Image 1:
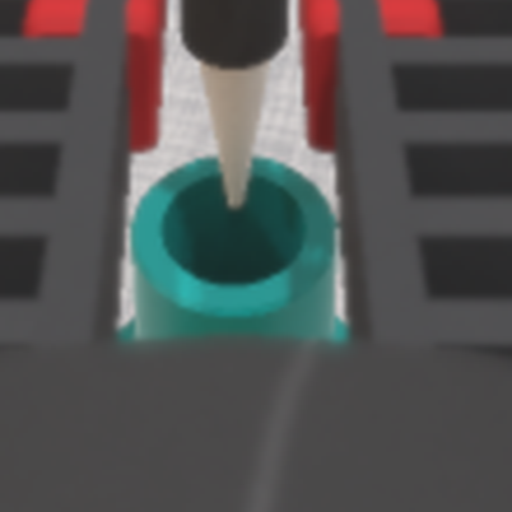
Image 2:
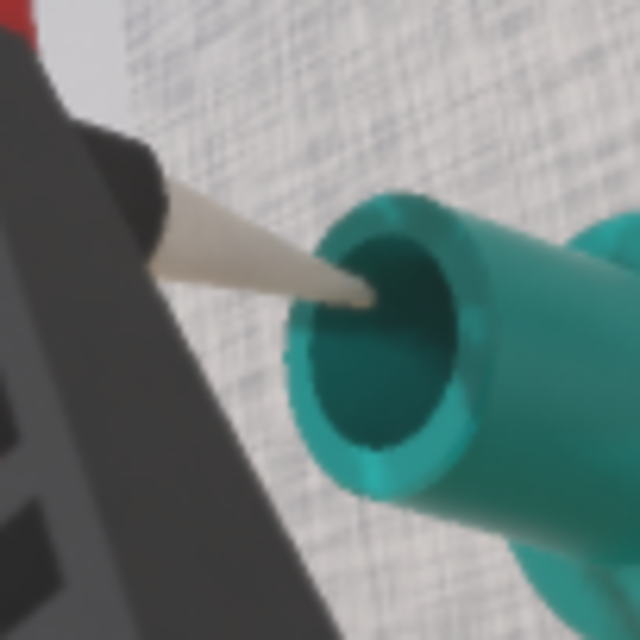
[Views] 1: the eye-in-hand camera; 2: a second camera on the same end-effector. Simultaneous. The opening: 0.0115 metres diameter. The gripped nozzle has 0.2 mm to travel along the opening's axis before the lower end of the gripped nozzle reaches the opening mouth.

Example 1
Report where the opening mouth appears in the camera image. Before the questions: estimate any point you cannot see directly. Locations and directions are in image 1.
[233, 227]

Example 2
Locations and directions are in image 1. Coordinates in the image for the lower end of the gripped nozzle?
[235, 201]

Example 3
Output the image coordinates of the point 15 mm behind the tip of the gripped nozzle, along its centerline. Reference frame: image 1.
[234, 64]

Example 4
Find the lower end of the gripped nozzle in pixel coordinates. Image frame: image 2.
[366, 296]

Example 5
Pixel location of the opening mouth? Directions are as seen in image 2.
[380, 339]

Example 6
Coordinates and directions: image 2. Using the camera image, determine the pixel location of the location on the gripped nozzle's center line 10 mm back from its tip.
[233, 252]

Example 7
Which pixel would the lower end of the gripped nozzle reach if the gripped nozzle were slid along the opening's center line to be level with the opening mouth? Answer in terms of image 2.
[368, 297]

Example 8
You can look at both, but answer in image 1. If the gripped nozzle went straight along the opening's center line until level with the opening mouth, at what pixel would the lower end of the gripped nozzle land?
[235, 202]

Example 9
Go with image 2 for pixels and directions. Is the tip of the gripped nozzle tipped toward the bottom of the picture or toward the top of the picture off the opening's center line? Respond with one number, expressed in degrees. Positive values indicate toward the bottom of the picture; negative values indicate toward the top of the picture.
0

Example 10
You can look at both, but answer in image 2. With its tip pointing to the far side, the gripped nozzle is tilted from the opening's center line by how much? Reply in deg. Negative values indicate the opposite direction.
0

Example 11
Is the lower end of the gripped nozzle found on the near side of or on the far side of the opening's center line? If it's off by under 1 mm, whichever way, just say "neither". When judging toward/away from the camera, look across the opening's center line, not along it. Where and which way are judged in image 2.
Far side
